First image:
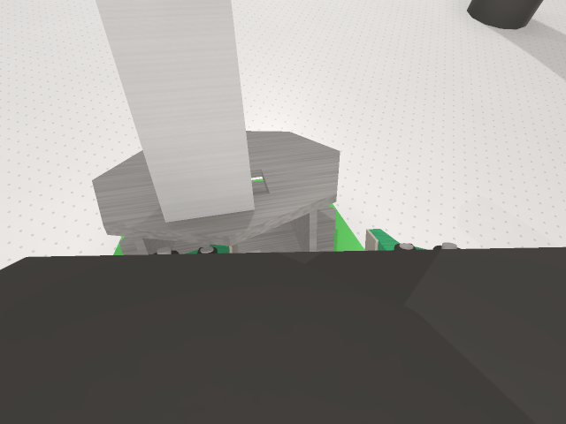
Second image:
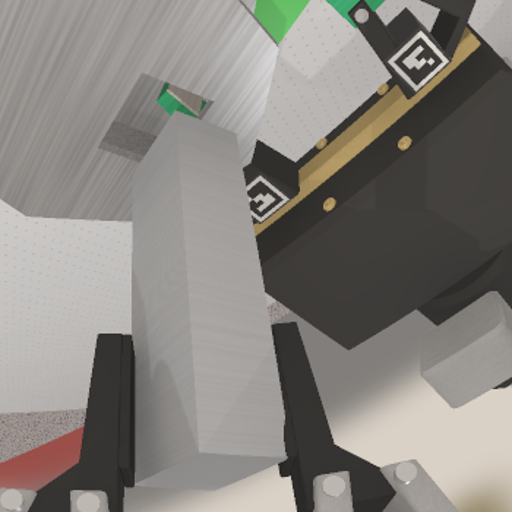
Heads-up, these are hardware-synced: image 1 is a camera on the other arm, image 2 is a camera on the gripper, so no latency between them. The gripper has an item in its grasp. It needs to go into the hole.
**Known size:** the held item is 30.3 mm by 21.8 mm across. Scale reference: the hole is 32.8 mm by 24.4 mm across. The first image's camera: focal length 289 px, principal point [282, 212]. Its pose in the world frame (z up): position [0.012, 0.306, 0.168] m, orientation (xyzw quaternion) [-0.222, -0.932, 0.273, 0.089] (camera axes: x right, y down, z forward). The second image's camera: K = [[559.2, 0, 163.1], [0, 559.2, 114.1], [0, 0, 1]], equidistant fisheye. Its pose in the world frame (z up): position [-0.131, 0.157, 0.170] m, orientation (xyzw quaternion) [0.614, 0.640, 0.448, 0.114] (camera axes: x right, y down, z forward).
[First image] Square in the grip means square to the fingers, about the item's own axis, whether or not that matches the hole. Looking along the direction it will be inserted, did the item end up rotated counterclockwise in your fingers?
No
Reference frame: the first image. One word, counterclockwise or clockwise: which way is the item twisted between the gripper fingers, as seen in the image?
clockwise
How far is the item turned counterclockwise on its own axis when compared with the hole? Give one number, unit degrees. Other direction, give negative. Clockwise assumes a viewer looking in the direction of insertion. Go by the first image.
0
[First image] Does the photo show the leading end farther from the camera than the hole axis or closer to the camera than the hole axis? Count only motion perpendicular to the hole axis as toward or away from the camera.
Closer
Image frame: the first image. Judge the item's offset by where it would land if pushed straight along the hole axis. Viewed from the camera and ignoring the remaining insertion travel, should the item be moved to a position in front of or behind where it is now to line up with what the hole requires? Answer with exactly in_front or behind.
behind
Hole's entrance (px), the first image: [226, 185]
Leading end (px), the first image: [211, 200]
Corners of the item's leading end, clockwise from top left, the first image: [172, 192], [248, 182], [254, 209], [165, 222]
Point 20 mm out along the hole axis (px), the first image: [218, 138]
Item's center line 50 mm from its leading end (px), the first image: [180, 48]
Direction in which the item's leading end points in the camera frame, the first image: [0.04, 0.85, 0.53]
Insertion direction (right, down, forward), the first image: [0.04, 0.85, 0.53]
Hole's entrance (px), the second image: [154, 125]
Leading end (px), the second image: [183, 154]
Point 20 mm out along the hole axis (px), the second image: [155, 170]
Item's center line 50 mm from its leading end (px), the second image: [193, 283]
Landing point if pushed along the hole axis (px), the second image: [182, 152]
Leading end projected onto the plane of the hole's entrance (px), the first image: [211, 202]
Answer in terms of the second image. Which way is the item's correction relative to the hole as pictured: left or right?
Left
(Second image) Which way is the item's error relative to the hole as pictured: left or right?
Right
